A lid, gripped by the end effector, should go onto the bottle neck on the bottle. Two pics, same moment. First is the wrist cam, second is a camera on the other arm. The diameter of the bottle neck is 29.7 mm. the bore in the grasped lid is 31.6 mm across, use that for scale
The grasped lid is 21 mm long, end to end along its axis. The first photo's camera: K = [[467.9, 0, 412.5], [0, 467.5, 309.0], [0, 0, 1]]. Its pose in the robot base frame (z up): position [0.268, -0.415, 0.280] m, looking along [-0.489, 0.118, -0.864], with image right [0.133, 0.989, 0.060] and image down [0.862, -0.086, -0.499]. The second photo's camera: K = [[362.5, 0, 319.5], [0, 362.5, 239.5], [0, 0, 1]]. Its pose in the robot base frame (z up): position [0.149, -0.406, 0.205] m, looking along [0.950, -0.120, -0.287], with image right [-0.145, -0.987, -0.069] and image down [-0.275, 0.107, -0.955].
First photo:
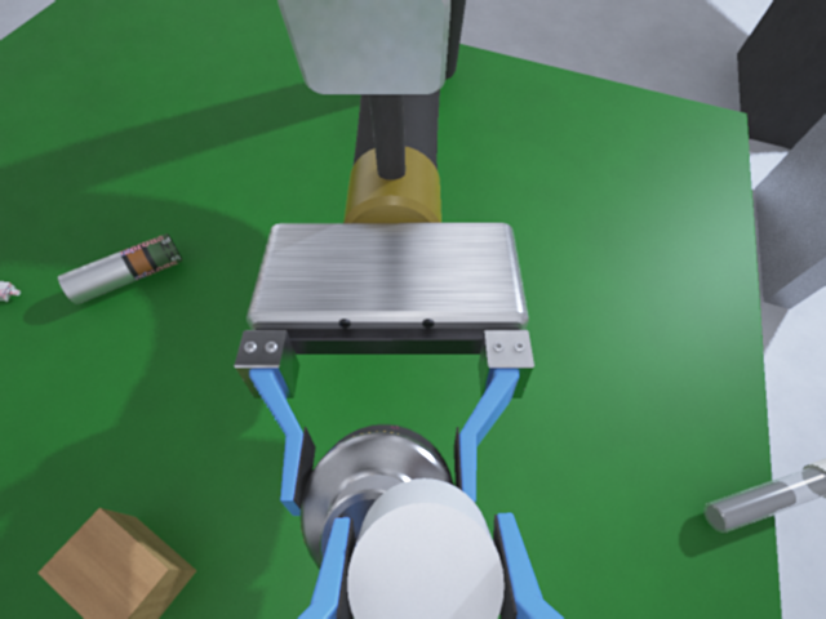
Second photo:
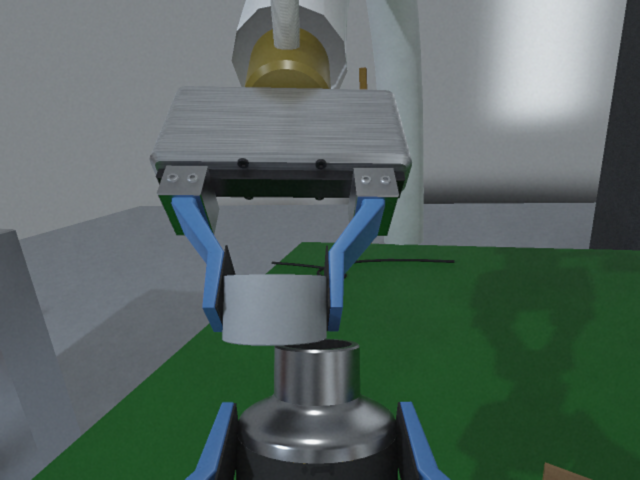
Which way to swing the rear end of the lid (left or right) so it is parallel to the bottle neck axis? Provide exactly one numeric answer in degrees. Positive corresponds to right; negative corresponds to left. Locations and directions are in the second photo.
0
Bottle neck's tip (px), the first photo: (372,544)
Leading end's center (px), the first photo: (424,545)
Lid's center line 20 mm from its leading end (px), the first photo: (425,580)
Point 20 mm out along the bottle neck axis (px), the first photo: (363,578)
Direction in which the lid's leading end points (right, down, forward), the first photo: [0.01, 0.09, 1.00]
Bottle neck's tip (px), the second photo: (317,343)
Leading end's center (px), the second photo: (275,338)
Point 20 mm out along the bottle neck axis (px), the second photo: (317,286)
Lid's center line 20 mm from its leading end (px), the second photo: (276,280)
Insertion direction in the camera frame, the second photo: [0.00, 0.99, -0.14]
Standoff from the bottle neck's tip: 2.0 mm
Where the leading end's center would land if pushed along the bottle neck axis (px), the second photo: (275,344)
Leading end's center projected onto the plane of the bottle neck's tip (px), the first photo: (424,542)
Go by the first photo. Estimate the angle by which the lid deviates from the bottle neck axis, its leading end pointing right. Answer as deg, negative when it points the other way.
0
